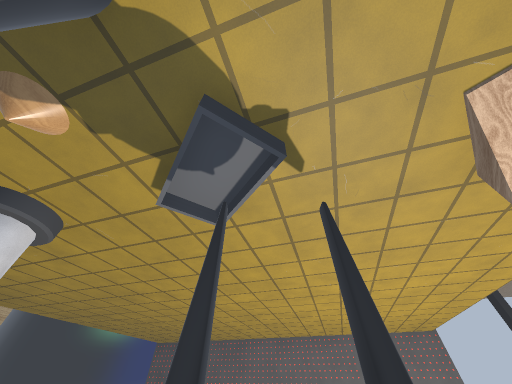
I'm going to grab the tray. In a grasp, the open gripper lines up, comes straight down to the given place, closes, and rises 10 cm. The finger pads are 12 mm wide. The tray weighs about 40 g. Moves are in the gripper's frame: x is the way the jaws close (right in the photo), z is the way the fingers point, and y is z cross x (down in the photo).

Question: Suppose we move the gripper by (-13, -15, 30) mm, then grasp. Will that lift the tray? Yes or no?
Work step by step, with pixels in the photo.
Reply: Open fingertips: (214, 167) and (302, 168)
Their height above the table: 6 mm
Way in: clear.
The fingers overlap it by 13 mm from their tips.
Width at the pads: 11 mm
Once gripped, the pads press on it head-on.
Weight: about 40 g
Center of mass: (215, 173), 43 mm horizontally from the middle of where it's gripped
The pads can hold that.
Answer: Yes

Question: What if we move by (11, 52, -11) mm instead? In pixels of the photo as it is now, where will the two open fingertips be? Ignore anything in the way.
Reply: (243, 250) and (321, 250)

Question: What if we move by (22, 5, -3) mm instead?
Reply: (255, 212) and (347, 212)

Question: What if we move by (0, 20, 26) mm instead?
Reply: (232, 198) and (309, 199)
